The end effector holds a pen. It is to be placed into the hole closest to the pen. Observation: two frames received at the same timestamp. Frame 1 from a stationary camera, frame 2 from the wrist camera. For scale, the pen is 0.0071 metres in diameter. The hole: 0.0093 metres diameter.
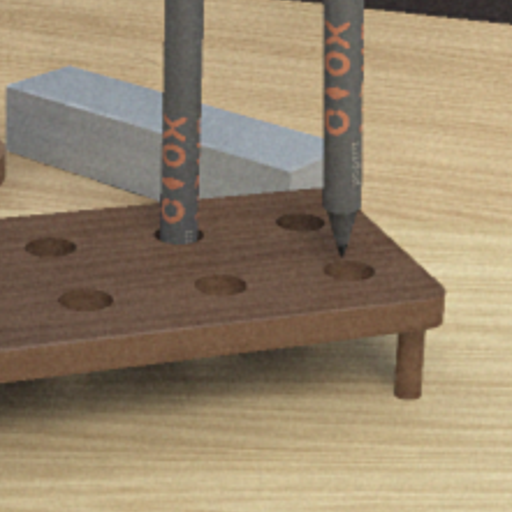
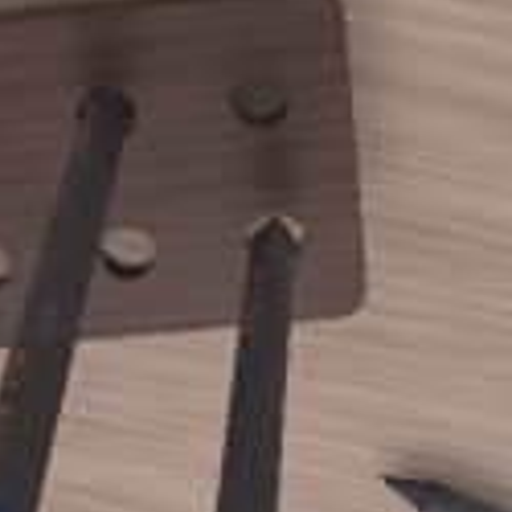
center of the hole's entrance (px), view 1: [349, 270]
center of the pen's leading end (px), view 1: [341, 256]
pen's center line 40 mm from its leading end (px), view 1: [343, 46]
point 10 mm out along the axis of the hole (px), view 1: [351, 219]
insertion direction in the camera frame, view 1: [-0.05, 0.95, 0.32]
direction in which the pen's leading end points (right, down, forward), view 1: [0.00, 0.94, 0.33]
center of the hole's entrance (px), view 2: [276, 241]
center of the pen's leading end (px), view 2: [275, 218]
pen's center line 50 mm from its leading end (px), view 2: [260, 373]
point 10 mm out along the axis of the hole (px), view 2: [276, 268]
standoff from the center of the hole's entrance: 1.0 mm
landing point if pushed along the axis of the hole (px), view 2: [275, 215]
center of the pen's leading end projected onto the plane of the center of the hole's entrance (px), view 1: [341, 261]
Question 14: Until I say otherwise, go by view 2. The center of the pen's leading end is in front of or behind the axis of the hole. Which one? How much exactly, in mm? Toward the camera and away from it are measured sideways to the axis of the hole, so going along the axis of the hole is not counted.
in front, 4.5 mm
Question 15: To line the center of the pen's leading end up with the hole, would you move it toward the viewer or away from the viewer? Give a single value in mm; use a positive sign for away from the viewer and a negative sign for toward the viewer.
4.5
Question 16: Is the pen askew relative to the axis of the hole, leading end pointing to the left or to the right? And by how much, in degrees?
right, 3 degrees
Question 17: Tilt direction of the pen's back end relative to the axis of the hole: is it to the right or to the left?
left
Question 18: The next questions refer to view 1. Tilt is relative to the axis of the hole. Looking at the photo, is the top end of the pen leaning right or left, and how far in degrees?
Left, 2°
